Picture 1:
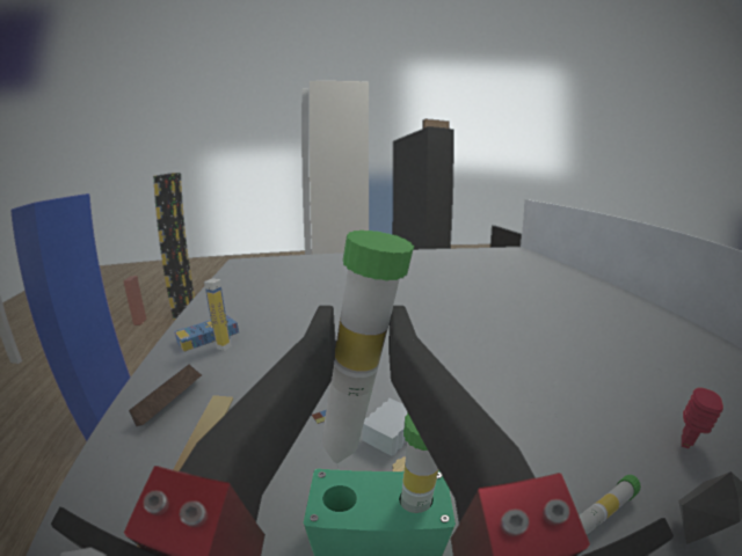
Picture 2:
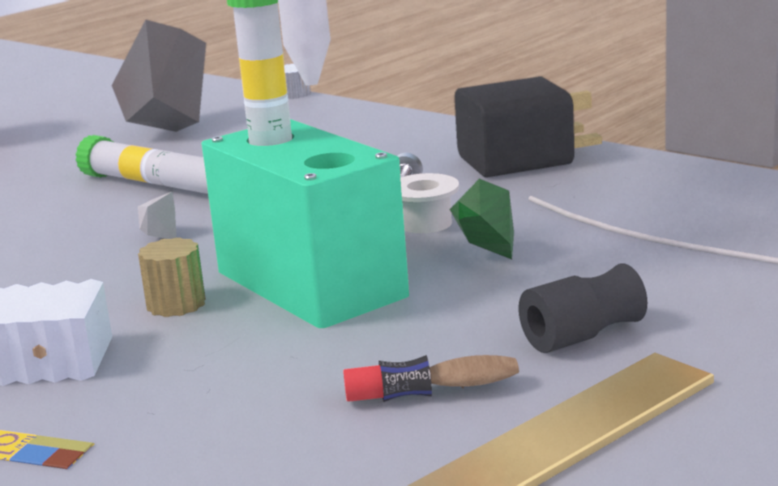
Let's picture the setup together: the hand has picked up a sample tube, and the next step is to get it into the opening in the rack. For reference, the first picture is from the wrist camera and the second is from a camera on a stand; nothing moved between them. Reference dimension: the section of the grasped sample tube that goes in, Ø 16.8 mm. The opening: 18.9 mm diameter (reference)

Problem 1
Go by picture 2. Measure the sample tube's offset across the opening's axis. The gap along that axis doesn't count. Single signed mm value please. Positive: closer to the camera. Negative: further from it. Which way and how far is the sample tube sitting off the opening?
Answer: 2.5
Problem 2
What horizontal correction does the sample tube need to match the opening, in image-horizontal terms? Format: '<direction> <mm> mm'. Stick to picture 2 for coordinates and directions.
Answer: right 3.7 mm
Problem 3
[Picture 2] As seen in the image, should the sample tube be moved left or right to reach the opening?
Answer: Right
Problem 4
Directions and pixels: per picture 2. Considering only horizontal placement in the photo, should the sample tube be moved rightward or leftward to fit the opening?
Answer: It should be moved rightward.
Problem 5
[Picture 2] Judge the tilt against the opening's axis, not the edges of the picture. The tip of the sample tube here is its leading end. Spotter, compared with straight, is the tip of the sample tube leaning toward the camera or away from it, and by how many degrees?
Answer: Toward the camera, 12°
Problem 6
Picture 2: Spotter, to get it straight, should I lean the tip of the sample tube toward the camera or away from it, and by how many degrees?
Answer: Away from the camera, 12°
